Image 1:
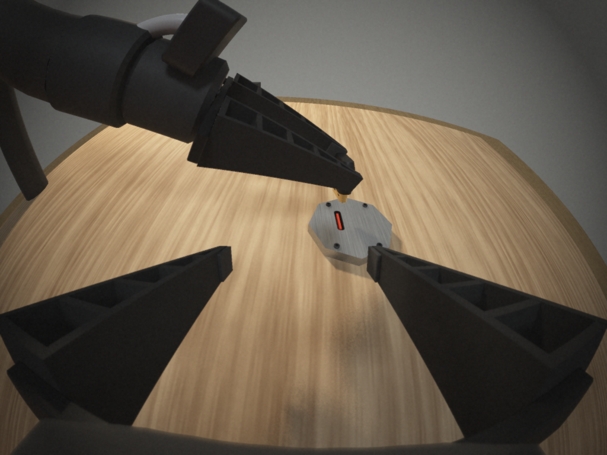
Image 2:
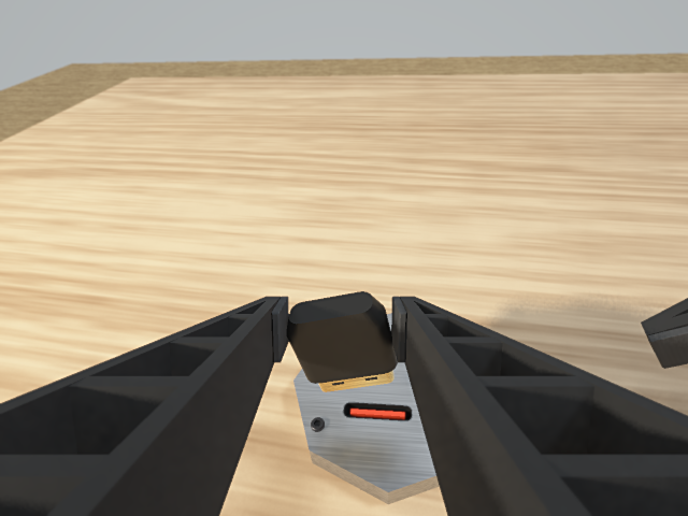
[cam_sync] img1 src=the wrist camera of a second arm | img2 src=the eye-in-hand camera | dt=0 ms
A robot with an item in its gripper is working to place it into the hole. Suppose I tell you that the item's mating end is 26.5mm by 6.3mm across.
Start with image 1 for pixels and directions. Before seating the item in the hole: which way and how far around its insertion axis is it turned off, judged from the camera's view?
counterclockwise 6°
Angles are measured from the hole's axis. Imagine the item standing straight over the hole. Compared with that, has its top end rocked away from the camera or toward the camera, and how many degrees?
Away from the camera, 10 degrees.
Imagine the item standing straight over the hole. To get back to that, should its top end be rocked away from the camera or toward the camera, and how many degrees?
Toward the camera, 10 degrees.
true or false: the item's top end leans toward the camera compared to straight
false
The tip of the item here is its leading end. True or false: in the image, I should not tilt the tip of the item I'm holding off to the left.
False
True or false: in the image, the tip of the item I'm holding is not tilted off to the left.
True
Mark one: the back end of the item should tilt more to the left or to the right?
right
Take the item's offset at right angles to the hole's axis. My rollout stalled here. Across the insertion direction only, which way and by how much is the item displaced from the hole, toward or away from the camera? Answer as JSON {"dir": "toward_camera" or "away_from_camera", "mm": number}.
{"dir": "away_from_camera", "mm": 6}
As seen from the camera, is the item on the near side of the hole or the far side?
far
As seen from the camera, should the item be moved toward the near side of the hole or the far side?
near
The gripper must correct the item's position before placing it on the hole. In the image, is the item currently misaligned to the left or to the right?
To the left
